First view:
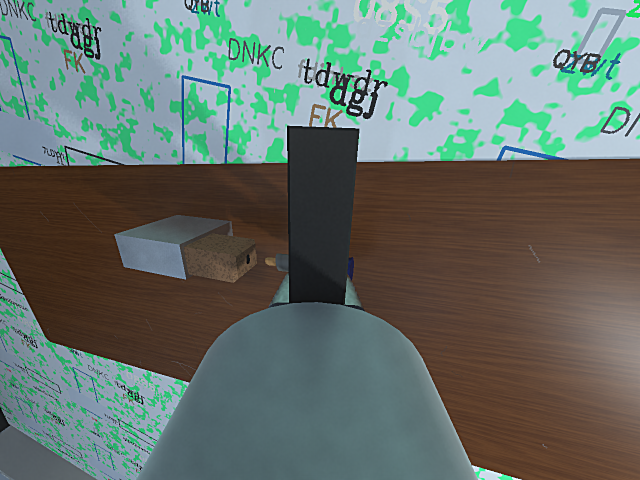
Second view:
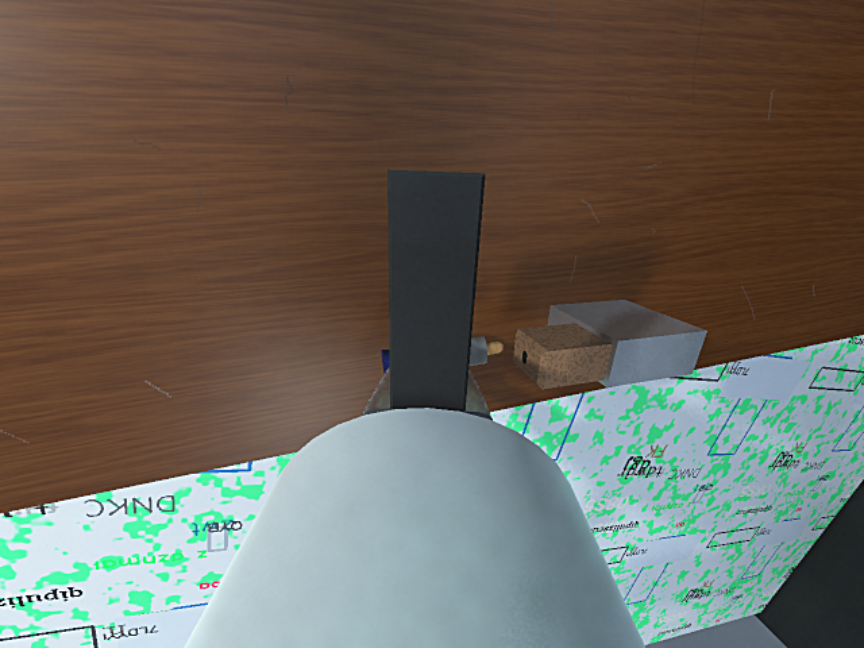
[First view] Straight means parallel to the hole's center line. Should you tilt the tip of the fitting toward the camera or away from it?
toward
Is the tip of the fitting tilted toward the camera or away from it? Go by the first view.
away
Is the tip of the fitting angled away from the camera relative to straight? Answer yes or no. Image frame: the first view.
yes
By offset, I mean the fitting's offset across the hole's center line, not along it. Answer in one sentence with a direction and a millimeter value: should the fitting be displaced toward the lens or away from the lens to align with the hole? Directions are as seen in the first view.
It should be displaced 6.9 mm toward the lens.
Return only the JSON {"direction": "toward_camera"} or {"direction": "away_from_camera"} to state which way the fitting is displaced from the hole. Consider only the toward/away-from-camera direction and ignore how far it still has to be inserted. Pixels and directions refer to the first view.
{"direction": "away_from_camera"}
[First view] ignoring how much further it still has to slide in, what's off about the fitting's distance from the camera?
it's too far
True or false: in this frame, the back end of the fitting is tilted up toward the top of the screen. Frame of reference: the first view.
True
